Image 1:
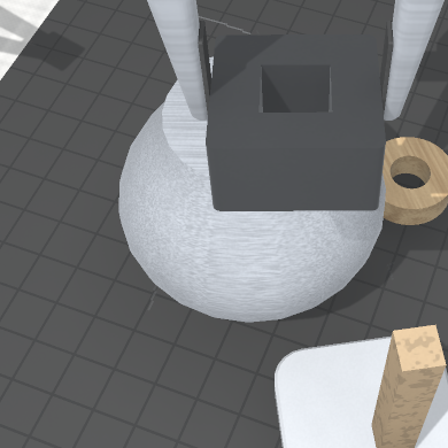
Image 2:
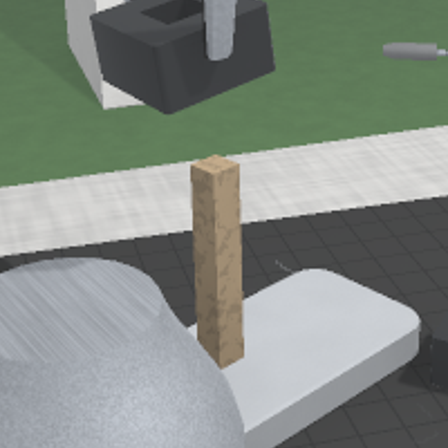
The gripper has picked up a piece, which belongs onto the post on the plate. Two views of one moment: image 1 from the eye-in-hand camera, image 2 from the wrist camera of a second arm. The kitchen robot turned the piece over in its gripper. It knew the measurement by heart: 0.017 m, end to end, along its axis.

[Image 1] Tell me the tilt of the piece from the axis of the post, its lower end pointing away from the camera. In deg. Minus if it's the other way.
-7.8
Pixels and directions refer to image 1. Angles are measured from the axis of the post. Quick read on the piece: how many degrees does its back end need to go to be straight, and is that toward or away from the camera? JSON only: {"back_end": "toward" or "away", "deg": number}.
{"back_end": "toward", "deg": 7.8}
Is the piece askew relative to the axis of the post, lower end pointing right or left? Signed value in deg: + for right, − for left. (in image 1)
1.4
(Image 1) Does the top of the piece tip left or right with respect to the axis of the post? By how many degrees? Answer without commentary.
left, 1.4°
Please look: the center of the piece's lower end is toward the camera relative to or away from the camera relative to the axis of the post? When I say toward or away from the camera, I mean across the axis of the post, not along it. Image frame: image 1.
away
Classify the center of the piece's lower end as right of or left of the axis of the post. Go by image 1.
left
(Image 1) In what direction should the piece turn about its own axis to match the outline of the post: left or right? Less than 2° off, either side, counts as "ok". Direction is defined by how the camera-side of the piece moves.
right
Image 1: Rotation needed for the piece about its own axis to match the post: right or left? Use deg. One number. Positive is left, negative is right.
-8.6
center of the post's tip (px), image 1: (419, 347)
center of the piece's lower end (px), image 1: (295, 152)
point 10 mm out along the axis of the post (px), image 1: (424, 329)
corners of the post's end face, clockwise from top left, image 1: (392, 330), (435, 324), (446, 365), (402, 371)
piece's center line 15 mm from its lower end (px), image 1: (295, 97)
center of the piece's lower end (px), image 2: (187, 75)
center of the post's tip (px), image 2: (214, 164)
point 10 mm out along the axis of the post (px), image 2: (213, 132)
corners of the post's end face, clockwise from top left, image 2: (190, 164), (215, 154), (239, 163), (213, 174)
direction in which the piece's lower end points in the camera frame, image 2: [0.14, 0.88, 0.44]
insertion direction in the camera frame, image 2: [0.03, 0.93, 0.38]
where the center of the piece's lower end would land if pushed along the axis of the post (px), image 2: (194, 222)
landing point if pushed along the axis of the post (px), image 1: (295, 251)
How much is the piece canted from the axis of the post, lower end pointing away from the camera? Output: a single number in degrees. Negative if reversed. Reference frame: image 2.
4.4
